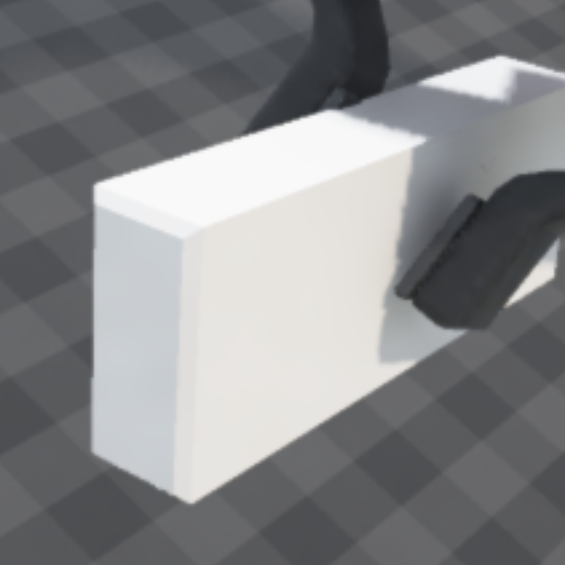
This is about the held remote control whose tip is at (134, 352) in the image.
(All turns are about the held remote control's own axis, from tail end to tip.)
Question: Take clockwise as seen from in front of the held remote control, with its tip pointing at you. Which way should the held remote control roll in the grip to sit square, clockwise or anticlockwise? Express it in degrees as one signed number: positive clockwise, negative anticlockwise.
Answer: 21
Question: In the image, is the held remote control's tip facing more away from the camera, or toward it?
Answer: toward
